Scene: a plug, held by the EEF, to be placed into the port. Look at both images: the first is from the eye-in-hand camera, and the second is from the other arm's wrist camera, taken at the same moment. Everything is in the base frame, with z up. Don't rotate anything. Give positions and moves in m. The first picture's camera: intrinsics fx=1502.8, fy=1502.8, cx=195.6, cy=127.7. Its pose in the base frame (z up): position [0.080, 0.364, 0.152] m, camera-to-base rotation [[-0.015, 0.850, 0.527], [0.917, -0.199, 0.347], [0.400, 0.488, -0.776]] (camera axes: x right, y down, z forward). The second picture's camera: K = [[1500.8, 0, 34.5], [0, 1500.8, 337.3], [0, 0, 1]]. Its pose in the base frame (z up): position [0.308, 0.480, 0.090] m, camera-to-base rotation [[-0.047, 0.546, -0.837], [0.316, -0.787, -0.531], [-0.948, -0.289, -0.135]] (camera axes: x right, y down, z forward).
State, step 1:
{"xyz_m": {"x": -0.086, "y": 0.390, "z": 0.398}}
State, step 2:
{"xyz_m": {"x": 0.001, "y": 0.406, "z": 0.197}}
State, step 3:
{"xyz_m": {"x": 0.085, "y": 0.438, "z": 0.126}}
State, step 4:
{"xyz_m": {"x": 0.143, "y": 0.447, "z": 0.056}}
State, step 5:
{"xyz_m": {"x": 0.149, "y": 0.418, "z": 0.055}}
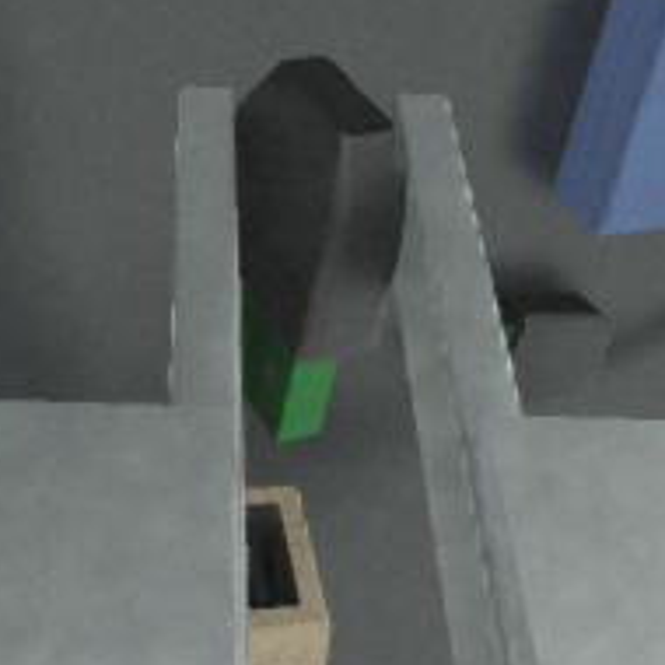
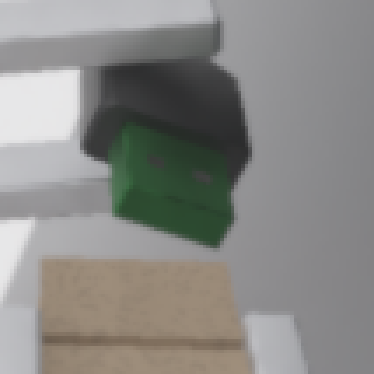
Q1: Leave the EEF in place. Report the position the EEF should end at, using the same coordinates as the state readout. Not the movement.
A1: {"x": 0.149, "y": 0.418, "z": 0.055}
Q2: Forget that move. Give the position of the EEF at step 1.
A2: {"x": -0.086, "y": 0.390, "z": 0.398}
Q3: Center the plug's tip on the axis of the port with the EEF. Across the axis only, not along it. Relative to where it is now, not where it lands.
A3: {"x": 0.000, "y": -0.002, "z": 0.005}
